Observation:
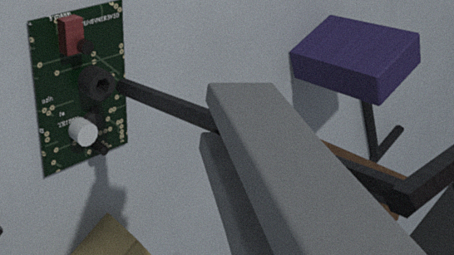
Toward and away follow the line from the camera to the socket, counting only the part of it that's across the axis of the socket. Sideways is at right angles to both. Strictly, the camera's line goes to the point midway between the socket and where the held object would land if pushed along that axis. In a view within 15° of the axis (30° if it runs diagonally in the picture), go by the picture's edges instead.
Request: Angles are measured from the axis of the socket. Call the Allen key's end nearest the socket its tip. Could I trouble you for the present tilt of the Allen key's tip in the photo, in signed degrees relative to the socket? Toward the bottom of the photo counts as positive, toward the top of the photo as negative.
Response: +4°
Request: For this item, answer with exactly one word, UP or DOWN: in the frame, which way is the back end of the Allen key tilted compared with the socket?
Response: UP
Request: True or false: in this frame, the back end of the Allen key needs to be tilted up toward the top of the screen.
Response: False
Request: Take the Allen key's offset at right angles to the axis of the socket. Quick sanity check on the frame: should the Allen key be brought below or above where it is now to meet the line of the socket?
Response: Below
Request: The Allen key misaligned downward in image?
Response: No
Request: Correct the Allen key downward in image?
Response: Yes
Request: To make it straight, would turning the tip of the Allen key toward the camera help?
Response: Yes
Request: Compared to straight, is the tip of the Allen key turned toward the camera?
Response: No
